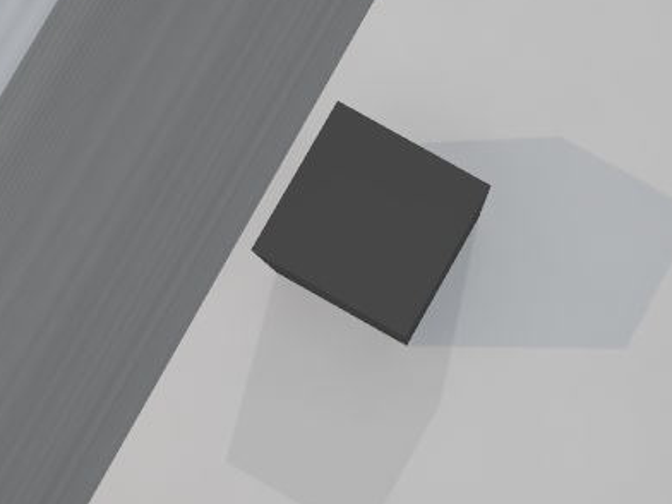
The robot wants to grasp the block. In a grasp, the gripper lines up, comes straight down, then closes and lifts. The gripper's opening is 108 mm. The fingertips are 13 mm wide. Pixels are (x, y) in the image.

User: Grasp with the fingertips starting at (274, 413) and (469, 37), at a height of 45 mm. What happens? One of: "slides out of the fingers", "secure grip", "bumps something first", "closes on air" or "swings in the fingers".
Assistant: secure grip
